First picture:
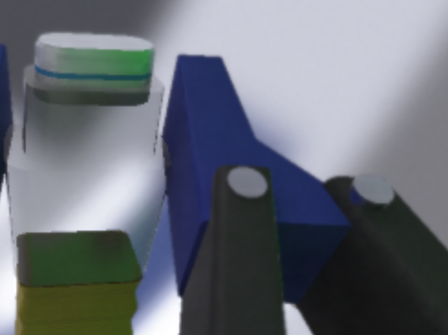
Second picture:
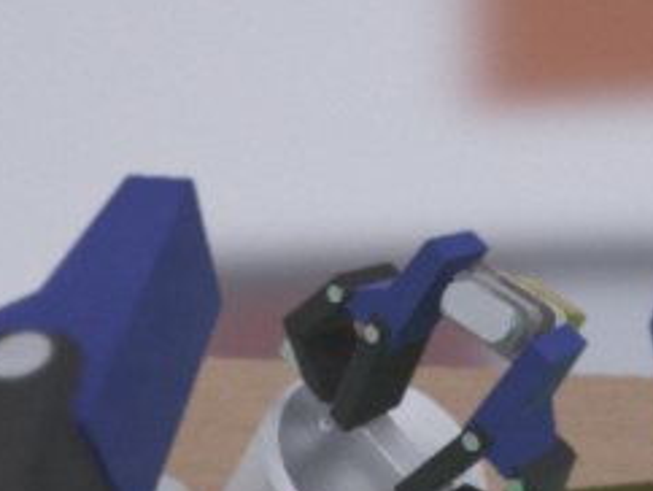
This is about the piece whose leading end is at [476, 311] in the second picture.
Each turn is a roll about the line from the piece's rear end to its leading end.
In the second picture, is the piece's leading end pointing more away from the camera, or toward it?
toward
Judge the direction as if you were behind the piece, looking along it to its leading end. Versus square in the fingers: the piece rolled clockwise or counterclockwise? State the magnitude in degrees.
clockwise, 10 degrees
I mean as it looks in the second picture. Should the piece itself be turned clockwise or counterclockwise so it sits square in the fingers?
clockwise
